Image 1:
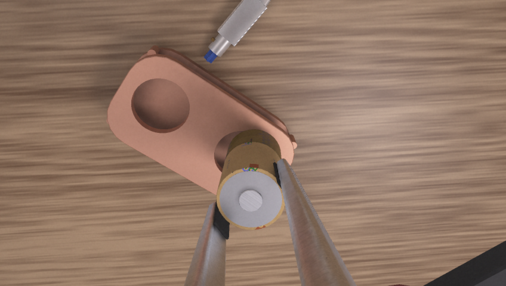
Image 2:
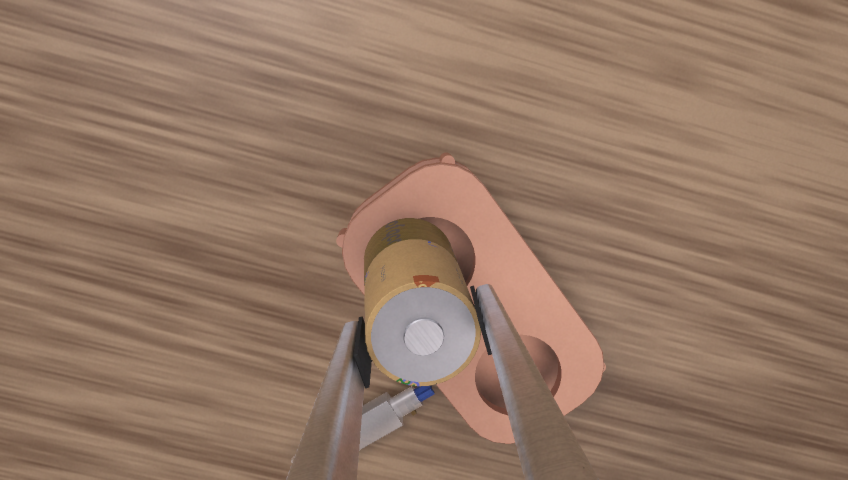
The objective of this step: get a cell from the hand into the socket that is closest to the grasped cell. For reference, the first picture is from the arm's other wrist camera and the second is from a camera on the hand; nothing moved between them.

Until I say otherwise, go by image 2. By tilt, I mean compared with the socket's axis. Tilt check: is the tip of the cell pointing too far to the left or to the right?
left

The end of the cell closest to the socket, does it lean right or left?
It leans left.

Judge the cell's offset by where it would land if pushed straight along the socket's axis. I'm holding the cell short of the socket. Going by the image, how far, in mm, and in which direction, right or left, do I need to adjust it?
8.0 mm, right

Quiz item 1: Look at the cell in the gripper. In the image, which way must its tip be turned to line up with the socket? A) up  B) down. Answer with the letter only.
B

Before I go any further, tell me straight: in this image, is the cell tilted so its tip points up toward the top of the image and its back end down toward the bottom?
Yes

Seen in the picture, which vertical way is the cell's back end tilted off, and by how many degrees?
Down, 7°

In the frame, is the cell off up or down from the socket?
up

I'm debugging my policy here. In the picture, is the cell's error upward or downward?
Upward
